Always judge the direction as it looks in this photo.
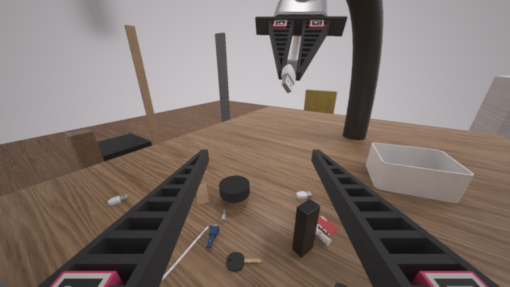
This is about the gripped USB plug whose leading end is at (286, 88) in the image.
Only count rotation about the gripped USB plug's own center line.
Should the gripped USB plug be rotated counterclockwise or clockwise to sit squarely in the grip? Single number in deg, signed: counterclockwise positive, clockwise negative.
-32
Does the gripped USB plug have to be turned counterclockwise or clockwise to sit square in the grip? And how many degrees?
Clockwise, 32 degrees
